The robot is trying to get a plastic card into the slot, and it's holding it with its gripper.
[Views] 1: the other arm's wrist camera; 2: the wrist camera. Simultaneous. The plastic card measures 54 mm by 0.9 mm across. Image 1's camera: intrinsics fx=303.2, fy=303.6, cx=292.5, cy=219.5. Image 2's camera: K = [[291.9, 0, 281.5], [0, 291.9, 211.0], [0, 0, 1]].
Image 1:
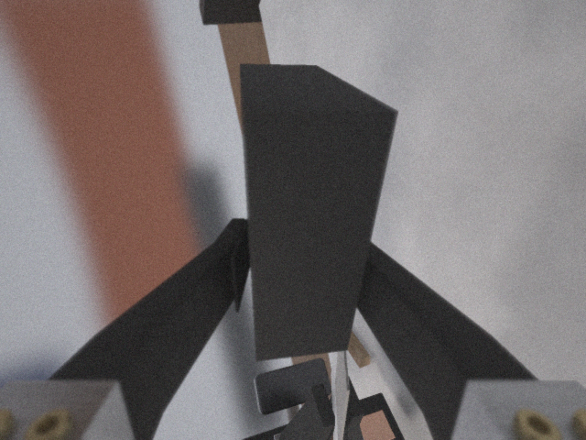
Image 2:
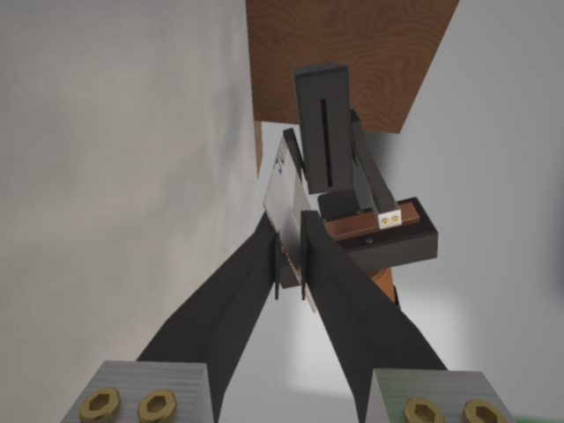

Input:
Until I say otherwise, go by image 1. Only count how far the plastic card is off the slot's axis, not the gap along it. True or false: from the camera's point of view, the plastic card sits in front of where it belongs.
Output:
True
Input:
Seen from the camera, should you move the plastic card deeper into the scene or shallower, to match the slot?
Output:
Deeper
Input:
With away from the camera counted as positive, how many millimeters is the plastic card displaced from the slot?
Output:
-7.5 mm
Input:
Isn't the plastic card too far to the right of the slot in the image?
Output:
Yes
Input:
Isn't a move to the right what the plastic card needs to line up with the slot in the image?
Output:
No
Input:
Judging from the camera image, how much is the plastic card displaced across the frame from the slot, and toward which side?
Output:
23.5 mm toward the right
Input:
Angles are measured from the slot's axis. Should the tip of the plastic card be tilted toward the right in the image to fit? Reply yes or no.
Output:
yes
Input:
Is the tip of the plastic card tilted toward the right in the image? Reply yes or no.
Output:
no
